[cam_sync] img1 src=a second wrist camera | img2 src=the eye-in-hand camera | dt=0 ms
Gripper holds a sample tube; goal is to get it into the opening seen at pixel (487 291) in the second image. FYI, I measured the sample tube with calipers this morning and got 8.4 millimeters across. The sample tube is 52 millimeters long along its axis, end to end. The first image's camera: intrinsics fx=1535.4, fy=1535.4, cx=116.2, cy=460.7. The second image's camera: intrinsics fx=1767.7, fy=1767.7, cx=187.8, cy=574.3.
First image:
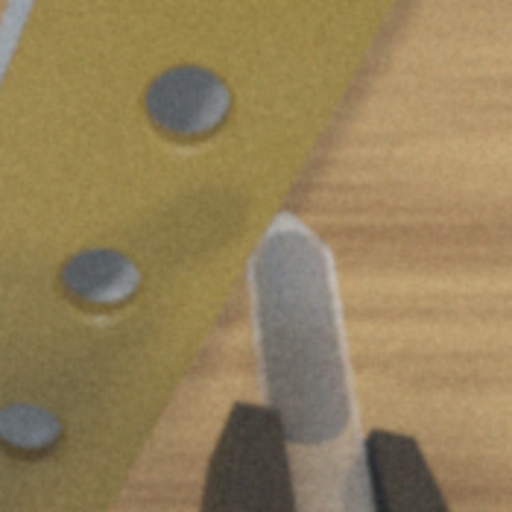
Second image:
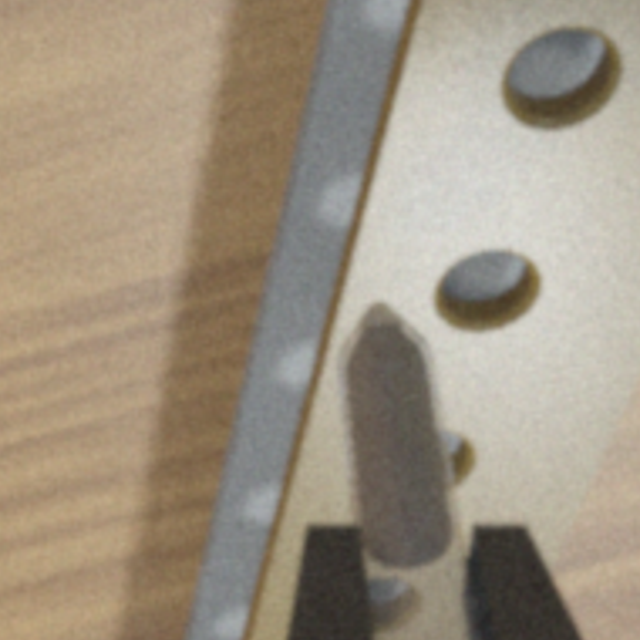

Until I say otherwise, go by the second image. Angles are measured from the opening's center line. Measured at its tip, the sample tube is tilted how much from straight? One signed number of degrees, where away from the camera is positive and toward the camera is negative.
+6°
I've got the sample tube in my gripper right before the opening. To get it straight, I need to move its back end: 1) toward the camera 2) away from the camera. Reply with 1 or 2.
2
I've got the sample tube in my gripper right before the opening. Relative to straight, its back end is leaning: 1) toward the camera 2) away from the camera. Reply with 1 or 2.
1
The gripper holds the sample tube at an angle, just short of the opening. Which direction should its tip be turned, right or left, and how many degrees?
Left, 2 degrees
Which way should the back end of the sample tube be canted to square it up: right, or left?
It should be canted right.
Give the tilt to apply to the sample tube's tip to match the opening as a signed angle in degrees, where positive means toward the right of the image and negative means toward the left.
-2°
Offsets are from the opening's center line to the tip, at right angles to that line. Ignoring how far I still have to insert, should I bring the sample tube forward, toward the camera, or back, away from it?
I should bring it back.
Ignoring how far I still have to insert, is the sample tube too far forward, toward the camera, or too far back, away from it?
It's too far forward.
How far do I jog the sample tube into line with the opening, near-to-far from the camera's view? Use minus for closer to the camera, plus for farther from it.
+8 mm
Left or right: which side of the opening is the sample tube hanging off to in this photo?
left
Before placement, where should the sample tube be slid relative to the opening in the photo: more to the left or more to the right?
It should be slid more to the right.
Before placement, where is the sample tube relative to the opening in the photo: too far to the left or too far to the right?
It's too far to the left.
